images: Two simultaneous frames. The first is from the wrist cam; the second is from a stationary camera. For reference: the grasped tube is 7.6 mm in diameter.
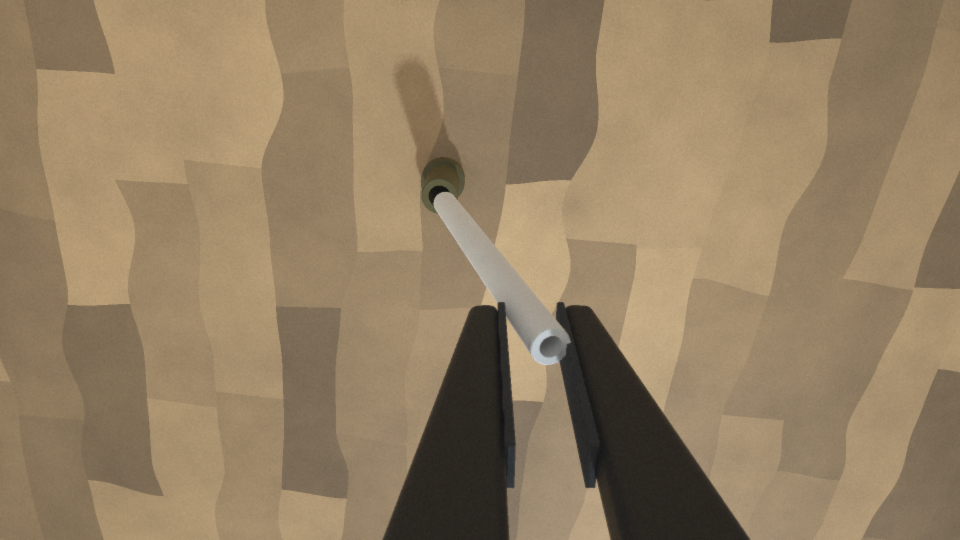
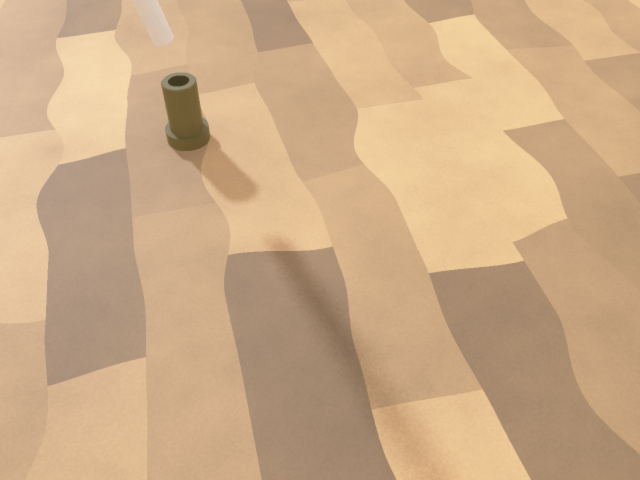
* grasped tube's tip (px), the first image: (444, 202)
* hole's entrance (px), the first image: (439, 196)
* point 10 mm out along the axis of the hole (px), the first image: (437, 204)
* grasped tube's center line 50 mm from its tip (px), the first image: (480, 251)
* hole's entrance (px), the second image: (178, 80)
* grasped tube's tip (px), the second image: (163, 39)
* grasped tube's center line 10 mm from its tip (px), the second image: (151, 15)
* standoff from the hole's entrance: 18.7 mm
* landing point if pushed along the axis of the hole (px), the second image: (172, 86)
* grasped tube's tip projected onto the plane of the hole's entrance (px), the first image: (447, 188)
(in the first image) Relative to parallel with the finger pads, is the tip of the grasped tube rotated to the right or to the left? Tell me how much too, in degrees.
left, 13.7°
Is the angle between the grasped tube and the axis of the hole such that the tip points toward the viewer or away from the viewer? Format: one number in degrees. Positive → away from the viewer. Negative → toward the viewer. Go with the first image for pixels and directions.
4.1
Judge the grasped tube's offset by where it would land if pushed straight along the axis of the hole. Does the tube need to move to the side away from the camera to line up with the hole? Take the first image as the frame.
Yes
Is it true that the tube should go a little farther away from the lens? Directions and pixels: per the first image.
Yes
